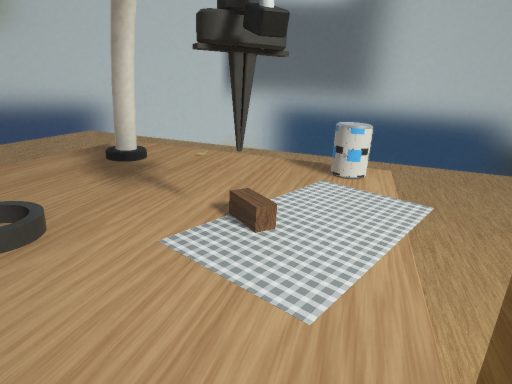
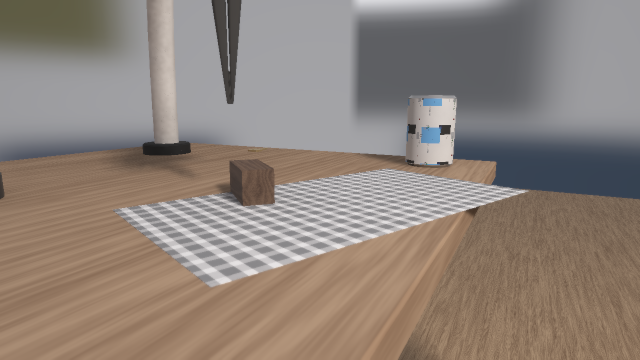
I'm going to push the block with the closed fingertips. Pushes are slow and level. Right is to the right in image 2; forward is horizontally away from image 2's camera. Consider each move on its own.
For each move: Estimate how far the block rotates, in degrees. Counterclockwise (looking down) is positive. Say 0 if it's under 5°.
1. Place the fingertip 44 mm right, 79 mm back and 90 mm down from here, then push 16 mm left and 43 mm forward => 0
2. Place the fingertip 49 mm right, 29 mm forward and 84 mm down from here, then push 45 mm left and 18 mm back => 38
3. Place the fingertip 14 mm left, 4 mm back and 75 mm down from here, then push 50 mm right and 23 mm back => 30
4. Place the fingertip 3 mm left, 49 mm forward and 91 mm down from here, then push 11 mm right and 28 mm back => 0
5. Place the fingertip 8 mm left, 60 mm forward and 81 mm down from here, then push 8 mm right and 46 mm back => 7
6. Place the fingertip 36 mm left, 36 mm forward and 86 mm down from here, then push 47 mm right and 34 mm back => -18
